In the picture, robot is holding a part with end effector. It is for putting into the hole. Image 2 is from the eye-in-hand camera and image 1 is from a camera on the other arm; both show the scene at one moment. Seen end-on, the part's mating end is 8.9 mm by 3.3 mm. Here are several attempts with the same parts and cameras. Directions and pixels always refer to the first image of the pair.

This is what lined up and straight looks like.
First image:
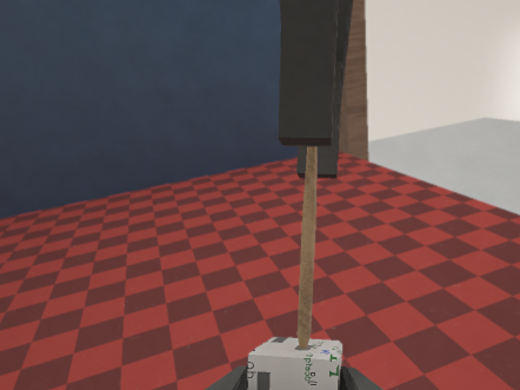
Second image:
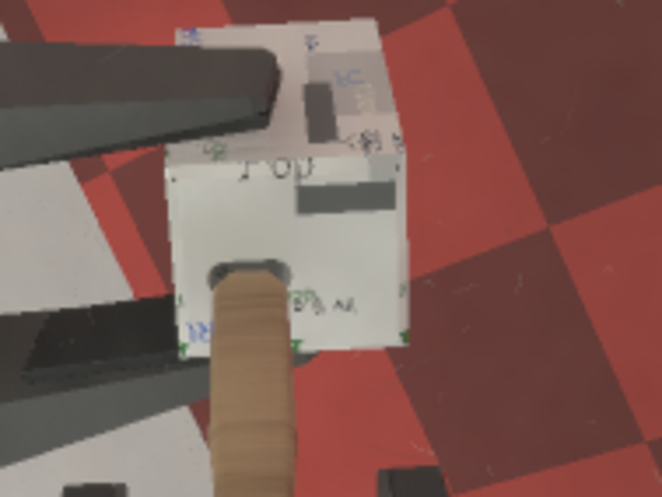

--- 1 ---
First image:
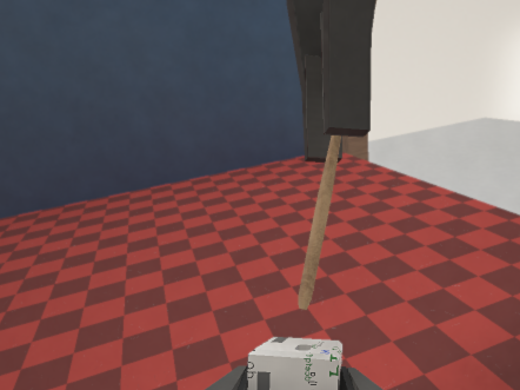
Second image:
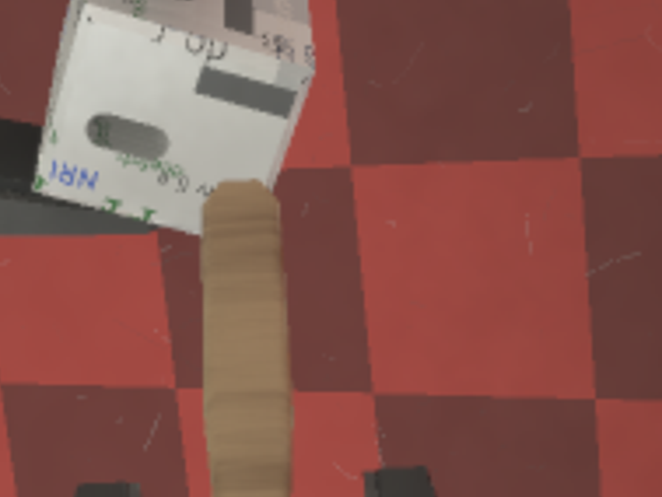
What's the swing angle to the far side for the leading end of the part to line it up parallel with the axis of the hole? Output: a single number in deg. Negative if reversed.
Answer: 2.1

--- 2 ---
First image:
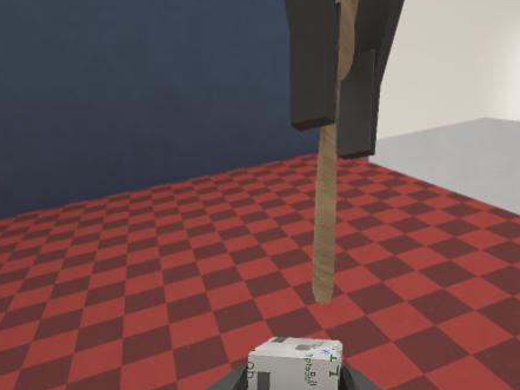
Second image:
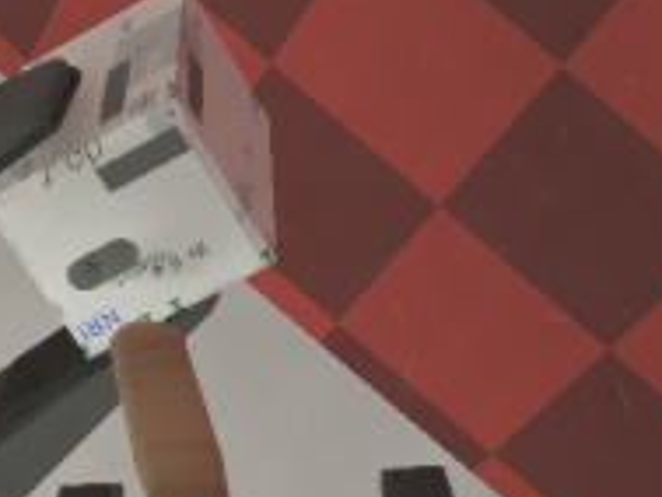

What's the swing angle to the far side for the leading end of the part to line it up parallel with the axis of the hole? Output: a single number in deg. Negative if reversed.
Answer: 10.2
